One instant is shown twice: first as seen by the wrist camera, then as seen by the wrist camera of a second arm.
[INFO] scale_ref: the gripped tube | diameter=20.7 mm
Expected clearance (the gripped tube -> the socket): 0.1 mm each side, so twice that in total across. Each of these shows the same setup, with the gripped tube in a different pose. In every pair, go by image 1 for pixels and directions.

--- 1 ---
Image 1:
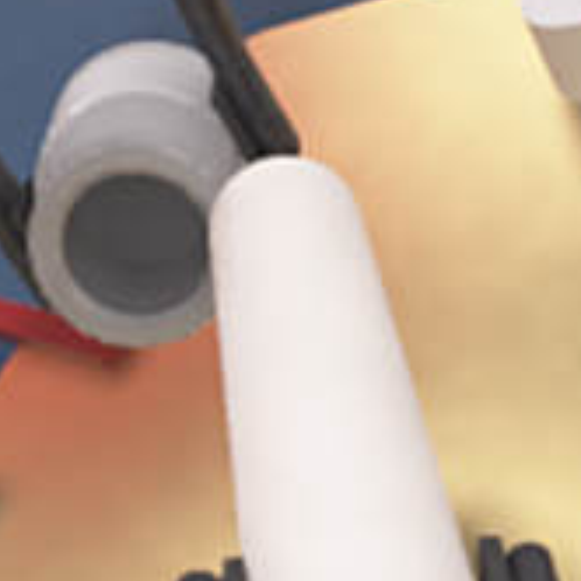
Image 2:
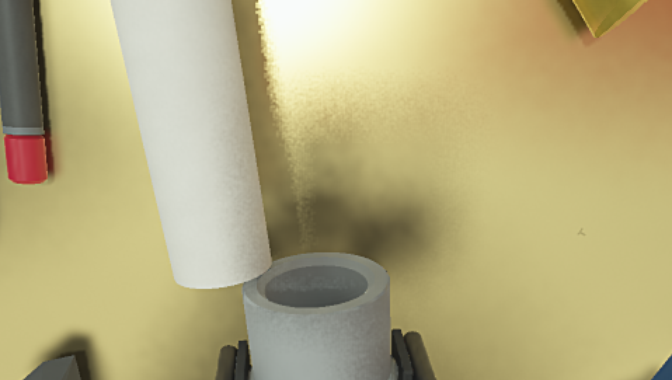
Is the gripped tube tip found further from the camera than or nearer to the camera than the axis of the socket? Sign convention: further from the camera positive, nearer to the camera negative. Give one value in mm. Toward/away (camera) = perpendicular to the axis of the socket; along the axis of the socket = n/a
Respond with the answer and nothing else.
-4.7
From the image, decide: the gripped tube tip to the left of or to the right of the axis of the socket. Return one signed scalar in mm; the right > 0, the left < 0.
20.0
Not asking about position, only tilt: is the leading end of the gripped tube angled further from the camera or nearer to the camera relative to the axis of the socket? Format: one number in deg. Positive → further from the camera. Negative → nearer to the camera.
-0.8
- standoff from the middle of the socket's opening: 0.8 mm

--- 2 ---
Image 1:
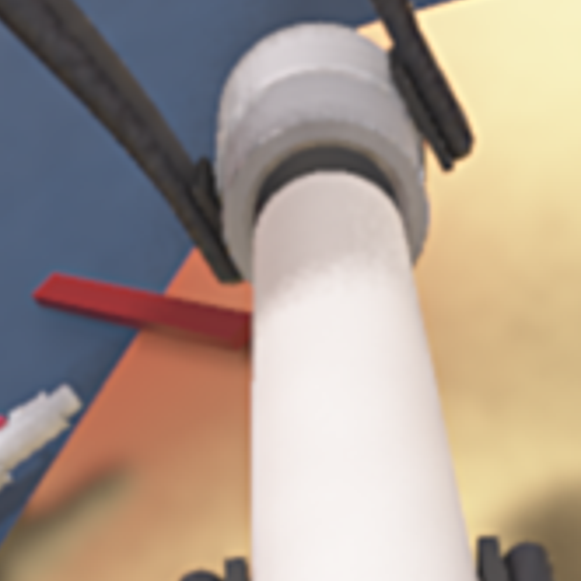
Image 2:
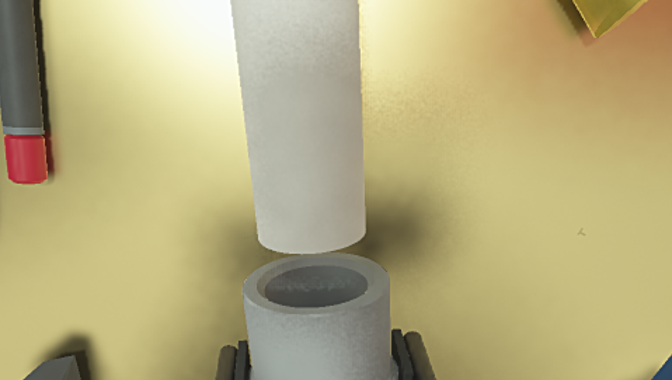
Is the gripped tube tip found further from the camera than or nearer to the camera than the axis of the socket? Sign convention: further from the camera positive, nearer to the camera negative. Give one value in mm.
0.0
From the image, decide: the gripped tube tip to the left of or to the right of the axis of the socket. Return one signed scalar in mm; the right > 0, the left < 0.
0.0
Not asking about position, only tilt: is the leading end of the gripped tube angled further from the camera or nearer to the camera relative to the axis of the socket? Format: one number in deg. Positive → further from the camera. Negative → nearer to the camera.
0.0
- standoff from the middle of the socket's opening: 10.1 mm

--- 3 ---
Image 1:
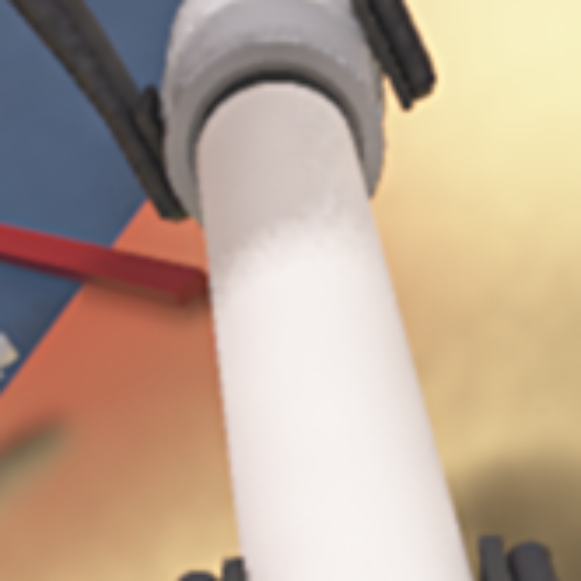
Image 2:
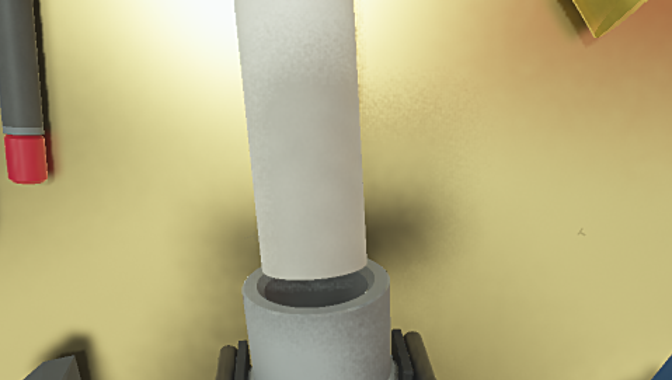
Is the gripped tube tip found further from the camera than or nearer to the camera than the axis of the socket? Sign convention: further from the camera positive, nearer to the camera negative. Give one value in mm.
-0.1
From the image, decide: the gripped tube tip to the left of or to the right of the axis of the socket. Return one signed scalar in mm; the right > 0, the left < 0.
0.0
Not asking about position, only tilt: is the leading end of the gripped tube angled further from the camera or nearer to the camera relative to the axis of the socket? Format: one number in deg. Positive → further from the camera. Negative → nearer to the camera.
-8.8
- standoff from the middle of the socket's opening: 3.3 mm
